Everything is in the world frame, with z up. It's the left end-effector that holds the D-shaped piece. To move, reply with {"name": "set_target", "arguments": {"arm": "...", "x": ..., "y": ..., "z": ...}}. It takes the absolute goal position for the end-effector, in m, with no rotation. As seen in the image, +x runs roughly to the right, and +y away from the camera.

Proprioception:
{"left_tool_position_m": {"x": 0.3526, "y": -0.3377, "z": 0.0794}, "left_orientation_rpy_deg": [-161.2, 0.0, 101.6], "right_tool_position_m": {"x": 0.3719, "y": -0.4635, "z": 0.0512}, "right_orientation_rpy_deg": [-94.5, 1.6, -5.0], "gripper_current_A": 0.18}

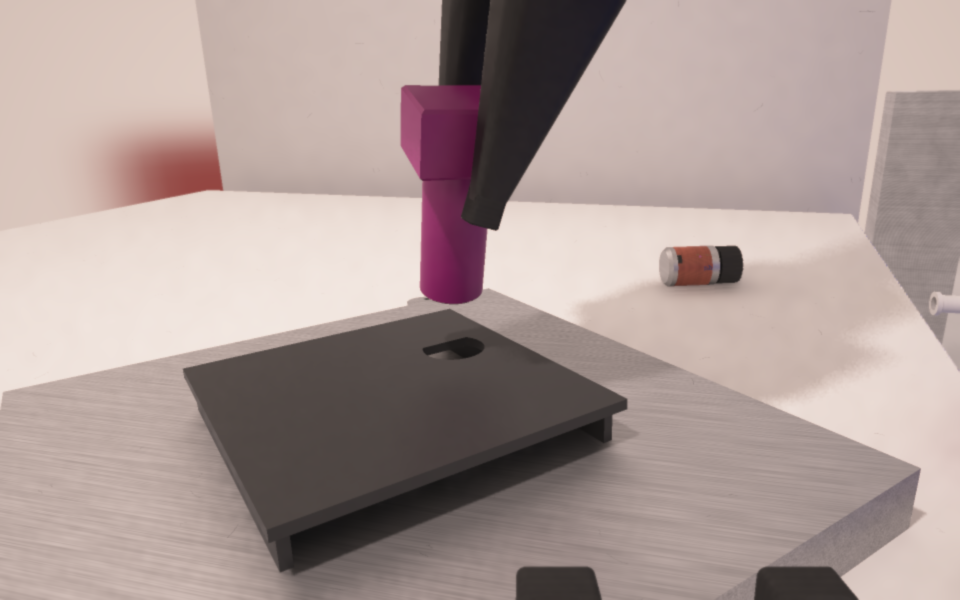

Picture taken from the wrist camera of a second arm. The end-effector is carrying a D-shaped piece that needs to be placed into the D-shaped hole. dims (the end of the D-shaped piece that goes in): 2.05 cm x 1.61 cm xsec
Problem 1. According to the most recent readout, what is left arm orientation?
[-161.2, 0.0, 101.6]
